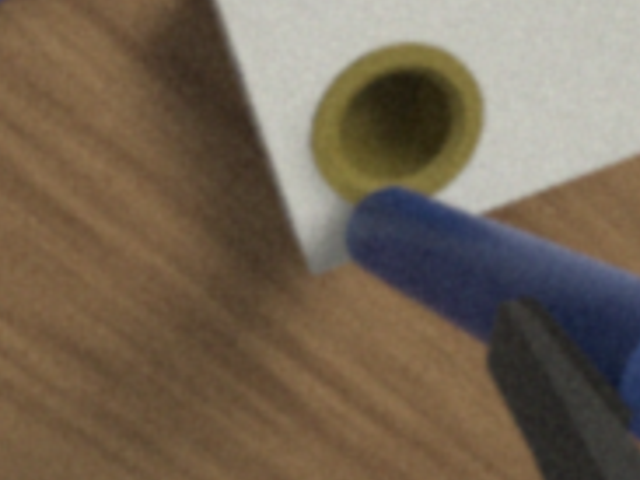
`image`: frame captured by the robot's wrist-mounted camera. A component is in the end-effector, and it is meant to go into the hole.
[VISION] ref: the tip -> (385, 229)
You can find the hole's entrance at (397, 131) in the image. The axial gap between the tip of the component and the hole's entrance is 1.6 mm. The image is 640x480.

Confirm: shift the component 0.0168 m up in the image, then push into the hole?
Not yet. Tilt the component's back end 6 degrees left and 12 degrees down in the image, pivoting on its tip. Then make that move, and guide it straight in.

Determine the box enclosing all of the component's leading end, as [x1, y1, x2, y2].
[350, 194, 419, 264]

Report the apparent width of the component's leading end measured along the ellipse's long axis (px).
74

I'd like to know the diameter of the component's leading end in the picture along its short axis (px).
64

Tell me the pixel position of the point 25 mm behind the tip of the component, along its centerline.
(453, 263)

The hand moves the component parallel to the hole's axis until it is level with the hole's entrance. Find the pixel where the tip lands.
(382, 225)
